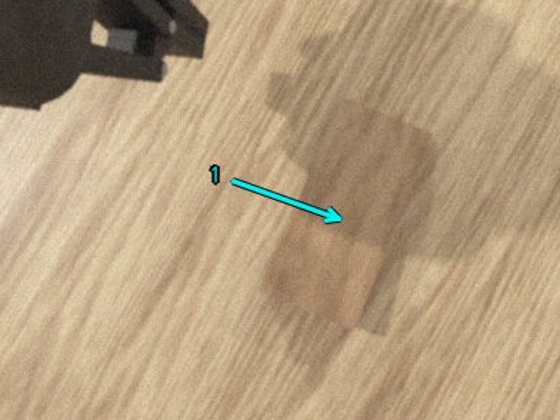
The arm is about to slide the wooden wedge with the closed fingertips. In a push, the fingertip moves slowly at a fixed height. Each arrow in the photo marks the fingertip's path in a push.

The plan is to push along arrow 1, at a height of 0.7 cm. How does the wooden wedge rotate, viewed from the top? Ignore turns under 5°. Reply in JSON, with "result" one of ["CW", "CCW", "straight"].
{"result": "CW"}
